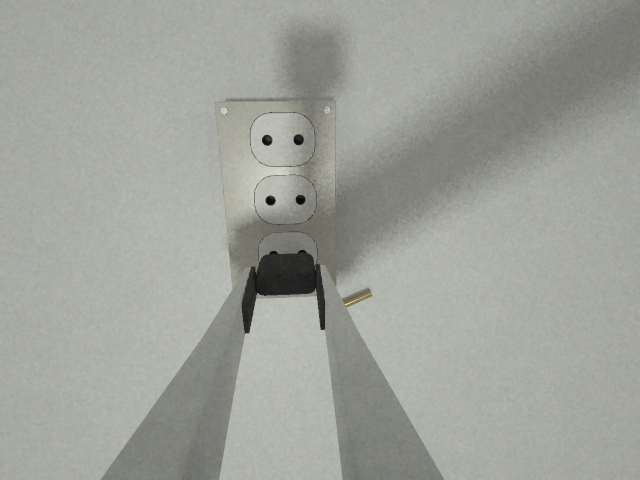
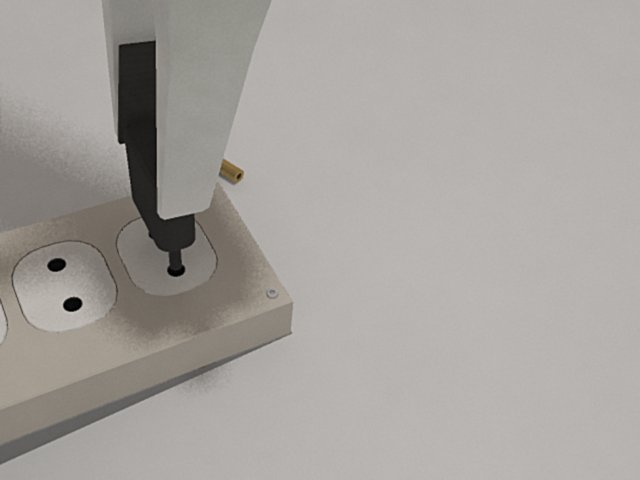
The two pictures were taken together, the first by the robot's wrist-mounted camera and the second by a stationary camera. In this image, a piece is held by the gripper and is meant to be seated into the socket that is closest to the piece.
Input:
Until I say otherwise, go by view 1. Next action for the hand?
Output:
It's lined up and straight, so slide it straight in.
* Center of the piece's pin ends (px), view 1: x=287, y=255
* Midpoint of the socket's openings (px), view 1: x=288, y=254
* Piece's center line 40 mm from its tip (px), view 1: x=286, y=279
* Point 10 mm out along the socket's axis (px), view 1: x=287, y=259
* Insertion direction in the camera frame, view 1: [-0.07, -0.28, 0.96]
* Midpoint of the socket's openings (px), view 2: x=166, y=251
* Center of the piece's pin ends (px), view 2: x=166, y=247
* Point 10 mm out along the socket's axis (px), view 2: x=164, y=232
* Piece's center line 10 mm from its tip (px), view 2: x=164, y=228
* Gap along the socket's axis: 2.0 mm
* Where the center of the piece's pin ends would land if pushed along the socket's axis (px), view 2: x=166, y=251
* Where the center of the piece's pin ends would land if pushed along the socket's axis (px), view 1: x=287, y=254
